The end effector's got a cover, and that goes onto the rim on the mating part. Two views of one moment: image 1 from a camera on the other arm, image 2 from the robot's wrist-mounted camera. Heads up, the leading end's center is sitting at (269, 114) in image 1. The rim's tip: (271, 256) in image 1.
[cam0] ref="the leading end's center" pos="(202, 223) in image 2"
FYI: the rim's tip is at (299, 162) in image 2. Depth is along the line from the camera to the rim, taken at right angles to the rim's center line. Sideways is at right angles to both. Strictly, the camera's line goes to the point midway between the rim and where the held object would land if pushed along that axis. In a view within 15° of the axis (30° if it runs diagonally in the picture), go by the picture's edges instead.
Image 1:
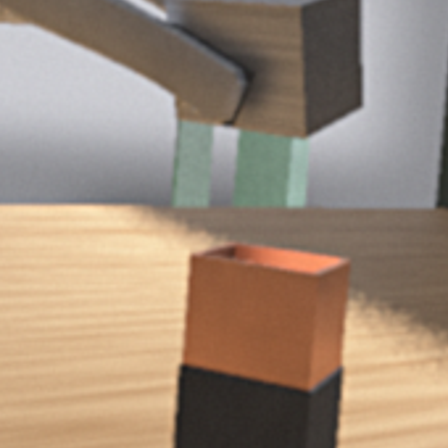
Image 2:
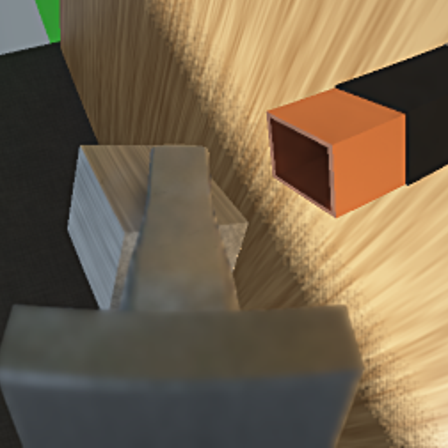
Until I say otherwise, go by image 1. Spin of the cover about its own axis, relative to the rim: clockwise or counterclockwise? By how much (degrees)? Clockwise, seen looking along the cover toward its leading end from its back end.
10° clockwise
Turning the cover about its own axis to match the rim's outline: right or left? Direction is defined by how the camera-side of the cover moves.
Right
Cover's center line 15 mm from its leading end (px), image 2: (141, 228)
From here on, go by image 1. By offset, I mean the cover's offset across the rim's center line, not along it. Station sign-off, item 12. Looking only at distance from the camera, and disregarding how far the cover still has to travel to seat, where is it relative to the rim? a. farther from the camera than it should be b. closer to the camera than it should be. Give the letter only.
a
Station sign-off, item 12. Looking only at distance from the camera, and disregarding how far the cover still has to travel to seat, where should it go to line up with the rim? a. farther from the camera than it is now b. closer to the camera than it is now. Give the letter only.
b
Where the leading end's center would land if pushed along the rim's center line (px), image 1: (259, 251)
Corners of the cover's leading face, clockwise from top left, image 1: (175, 120), (240, 92), (363, 108), (305, 140)
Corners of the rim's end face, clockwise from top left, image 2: (266, 111), (332, 145), (335, 218), (272, 177)
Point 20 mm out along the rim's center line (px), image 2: (230, 189)
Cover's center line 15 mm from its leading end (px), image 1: (266, 45)
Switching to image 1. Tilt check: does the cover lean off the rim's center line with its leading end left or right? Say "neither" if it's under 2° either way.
Right
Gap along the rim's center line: 30.1 mm
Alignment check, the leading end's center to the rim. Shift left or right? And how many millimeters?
2.7 mm right
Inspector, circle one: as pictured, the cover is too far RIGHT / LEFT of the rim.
Left
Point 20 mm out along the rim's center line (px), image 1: (278, 163)
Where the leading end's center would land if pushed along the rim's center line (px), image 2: (310, 181)
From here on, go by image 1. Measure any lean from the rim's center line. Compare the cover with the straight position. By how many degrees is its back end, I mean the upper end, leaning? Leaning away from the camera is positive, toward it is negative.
-15°
